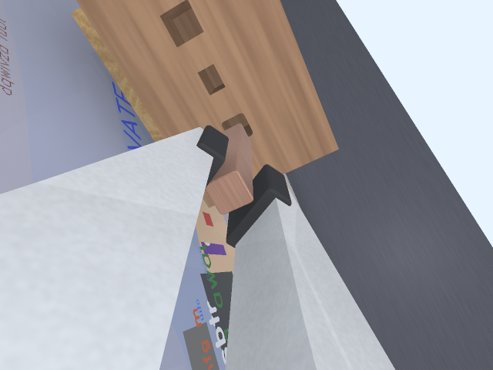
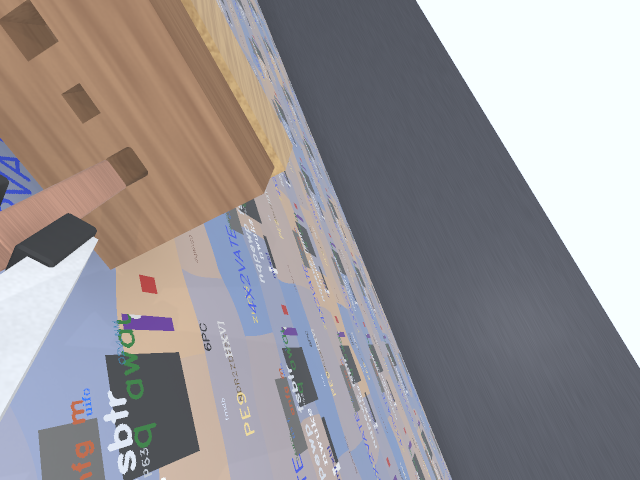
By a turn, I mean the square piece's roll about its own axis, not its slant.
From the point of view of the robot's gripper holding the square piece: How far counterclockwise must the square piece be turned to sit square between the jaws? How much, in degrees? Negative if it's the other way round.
28
